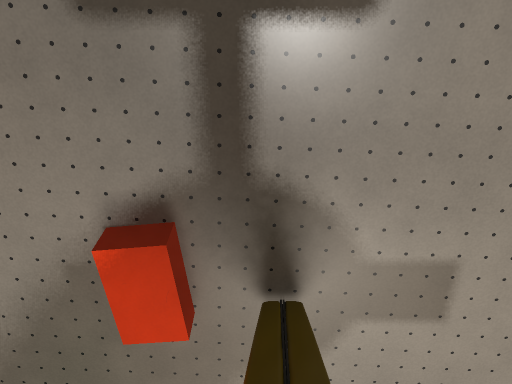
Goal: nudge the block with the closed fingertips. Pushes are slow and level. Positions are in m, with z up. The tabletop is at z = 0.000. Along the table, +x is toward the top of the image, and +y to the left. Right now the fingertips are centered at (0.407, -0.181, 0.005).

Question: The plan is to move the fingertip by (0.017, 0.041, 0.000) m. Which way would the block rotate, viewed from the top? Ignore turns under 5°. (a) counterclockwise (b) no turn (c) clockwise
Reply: a
